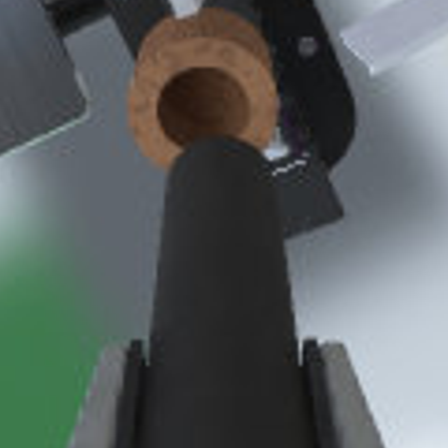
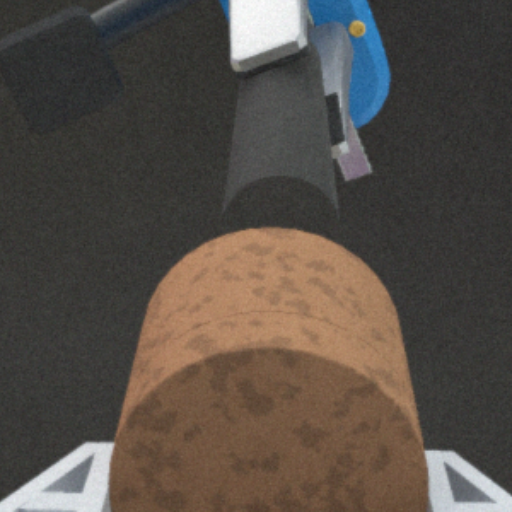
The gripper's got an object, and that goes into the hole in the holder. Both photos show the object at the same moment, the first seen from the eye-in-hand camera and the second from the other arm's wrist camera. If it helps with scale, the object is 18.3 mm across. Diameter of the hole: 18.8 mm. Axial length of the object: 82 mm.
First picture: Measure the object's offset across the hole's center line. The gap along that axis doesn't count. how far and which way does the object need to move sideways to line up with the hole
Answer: 3 mm left
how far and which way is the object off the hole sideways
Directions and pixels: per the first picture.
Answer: 3 mm right
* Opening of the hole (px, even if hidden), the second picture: (271, 346)
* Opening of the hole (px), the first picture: (203, 110)
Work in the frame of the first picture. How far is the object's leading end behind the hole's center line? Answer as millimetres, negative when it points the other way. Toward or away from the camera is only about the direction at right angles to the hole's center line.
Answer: 0
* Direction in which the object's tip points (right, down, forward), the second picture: [-0.01, 0.24, -0.97]
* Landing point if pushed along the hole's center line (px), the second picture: (279, 370)
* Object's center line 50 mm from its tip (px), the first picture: (224, 369)
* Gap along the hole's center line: 36 mm
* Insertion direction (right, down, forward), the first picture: [-0.01, -0.29, 0.96]
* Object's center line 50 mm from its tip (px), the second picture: (281, 115)
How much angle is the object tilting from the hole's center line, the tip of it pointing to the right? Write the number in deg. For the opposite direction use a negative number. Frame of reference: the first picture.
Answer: 0
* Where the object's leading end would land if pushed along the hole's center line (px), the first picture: (219, 109)
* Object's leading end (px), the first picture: (221, 186)
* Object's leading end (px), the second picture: (280, 231)
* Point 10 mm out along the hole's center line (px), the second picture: (272, 301)
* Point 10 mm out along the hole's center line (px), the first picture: (202, 129)
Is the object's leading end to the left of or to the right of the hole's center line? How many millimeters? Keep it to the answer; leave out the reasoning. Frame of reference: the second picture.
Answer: Right, 1 mm
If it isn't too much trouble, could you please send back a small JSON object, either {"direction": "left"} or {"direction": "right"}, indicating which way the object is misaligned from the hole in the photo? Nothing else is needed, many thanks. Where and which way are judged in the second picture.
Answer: {"direction": "right"}
